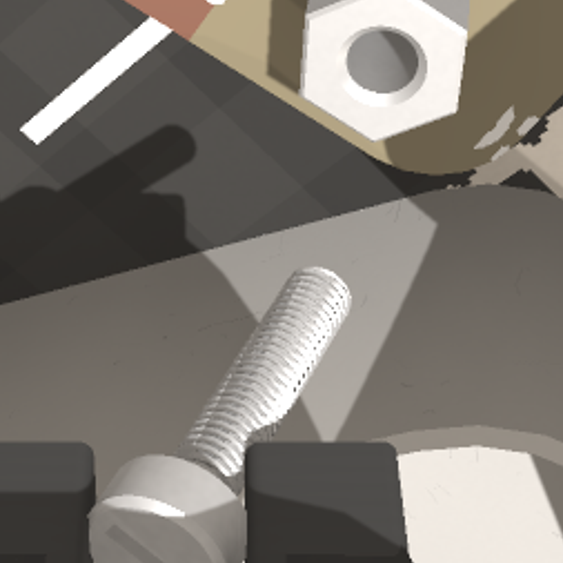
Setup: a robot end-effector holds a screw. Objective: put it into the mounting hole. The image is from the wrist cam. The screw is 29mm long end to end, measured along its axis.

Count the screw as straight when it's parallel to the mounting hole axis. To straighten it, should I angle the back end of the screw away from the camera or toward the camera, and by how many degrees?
Toward the camera, 2 degrees
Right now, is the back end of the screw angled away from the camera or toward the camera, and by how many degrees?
Away from the camera, 2 degrees
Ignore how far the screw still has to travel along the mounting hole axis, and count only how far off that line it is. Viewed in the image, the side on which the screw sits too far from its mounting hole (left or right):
Left
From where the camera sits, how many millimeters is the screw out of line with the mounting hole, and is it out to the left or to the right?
2.1 mm, to the left
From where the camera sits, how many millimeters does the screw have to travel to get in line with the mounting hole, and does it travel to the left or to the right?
2.1 mm, to the right
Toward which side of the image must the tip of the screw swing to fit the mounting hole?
Left
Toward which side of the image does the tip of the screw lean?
Right
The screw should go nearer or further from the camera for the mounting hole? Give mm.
Nearer, 1.7 mm.
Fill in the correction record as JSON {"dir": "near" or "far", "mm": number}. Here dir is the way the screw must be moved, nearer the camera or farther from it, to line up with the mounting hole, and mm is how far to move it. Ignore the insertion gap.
{"dir": "near", "mm": 1.7}
